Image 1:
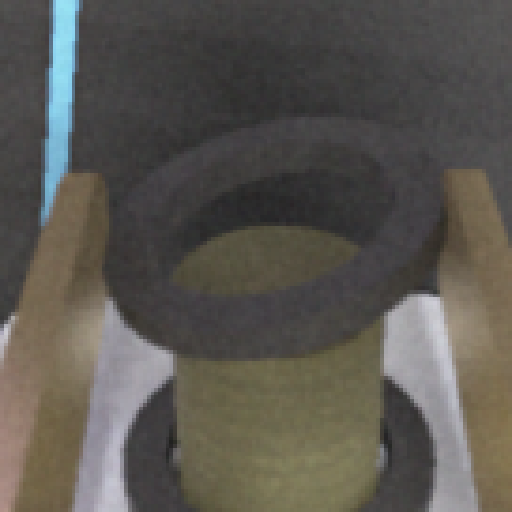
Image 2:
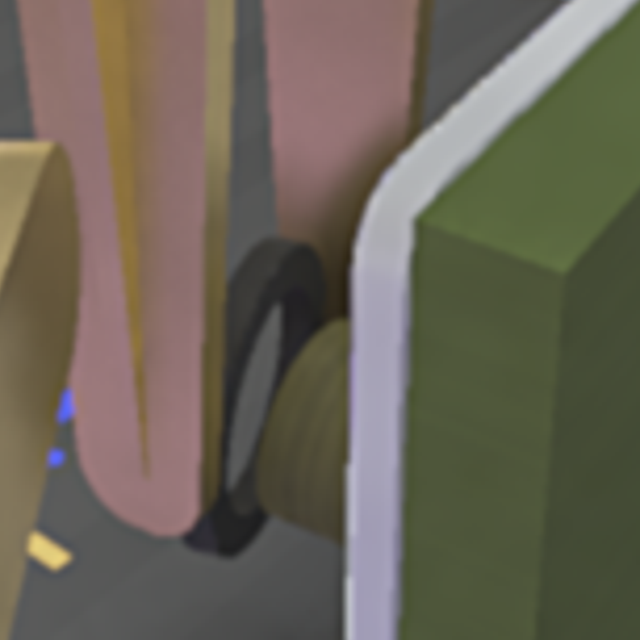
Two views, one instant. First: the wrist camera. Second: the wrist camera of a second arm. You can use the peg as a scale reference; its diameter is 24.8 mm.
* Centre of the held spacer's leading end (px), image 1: [278, 243]
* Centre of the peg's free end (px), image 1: [278, 287]
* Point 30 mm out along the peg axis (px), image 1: [276, 51]
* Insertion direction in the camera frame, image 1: [0.00, 0.87, 0.49]
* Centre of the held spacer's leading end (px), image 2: [272, 400]
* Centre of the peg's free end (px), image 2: [314, 417]
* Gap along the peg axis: 6.1 mm
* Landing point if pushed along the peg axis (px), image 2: [315, 417]
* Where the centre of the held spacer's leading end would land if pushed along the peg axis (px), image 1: [278, 287]
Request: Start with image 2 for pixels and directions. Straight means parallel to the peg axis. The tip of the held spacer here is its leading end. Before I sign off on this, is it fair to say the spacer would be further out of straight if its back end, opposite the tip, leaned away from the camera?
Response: No
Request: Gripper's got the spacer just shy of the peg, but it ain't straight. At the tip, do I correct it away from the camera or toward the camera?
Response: Toward
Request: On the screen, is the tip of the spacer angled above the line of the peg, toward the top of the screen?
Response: Yes
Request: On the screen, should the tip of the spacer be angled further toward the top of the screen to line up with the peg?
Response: No
